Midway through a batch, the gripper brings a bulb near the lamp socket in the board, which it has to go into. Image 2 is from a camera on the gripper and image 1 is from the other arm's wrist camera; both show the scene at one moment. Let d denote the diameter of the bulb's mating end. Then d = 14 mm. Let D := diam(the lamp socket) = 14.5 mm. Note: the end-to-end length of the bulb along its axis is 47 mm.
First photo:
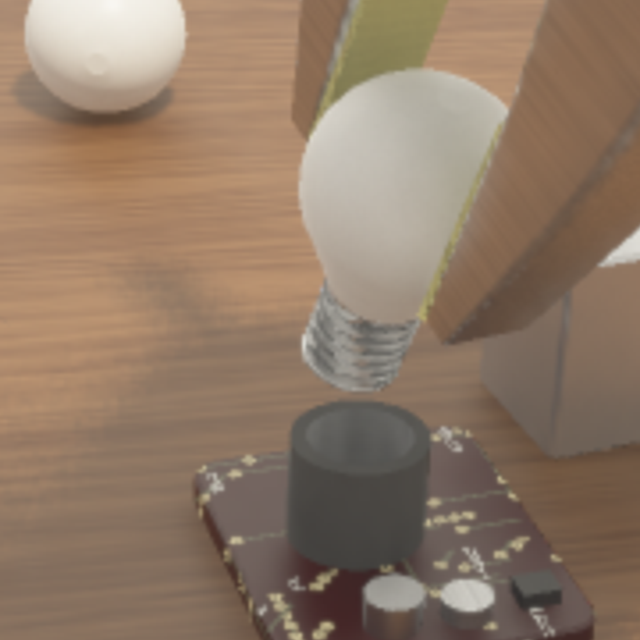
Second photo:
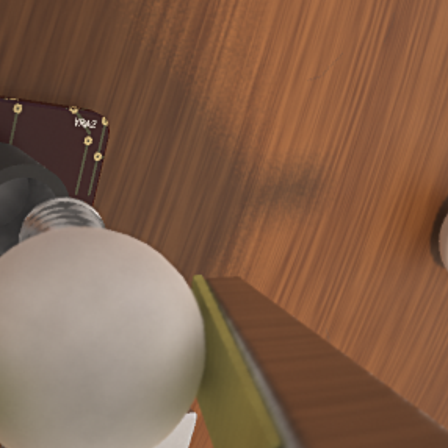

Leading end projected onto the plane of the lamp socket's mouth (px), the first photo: (345, 426)

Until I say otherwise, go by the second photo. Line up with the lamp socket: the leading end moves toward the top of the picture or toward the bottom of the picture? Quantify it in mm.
0.6 mm down
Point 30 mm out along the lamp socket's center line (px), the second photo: (99, 291)

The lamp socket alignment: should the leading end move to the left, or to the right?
Left

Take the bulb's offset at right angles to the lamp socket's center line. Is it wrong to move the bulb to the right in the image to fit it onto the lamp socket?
Yes
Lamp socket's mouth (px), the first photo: (360, 436)
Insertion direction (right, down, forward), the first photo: [-0.09, 0.91, 0.40]
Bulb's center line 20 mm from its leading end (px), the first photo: (392, 252)
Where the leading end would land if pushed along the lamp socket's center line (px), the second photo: (36, 212)
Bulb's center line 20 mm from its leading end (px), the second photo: (72, 300)

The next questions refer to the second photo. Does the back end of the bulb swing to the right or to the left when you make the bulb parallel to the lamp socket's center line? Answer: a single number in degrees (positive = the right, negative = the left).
20

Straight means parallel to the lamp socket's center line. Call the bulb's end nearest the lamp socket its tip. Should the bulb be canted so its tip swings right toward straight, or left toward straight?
Left

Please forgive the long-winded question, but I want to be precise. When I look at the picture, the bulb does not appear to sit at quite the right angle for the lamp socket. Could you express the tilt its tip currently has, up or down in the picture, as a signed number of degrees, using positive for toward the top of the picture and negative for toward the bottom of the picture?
+4°

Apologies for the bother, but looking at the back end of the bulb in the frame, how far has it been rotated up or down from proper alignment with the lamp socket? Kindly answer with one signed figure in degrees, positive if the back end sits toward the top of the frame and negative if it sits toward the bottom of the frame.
-4°
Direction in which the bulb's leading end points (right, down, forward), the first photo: [-0.34, 0.74, 0.58]
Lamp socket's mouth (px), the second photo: (19, 217)
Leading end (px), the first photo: (349, 357)
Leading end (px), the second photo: (62, 234)

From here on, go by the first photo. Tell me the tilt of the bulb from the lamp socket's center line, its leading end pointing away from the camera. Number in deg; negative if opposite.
15

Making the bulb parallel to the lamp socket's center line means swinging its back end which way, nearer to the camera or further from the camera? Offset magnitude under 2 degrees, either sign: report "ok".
Further
